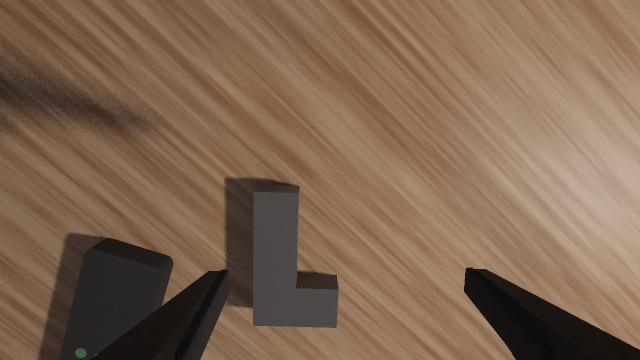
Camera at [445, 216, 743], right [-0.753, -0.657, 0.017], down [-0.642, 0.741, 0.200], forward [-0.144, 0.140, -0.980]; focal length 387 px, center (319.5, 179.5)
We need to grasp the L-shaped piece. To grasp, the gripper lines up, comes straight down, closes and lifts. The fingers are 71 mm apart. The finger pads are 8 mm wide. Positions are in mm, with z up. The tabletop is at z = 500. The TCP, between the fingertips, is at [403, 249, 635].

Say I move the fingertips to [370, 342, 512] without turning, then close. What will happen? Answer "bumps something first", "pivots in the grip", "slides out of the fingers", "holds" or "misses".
bumps something first

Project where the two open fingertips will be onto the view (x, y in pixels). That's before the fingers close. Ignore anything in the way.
[220, 325] and [328, 324]

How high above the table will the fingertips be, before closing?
12 mm
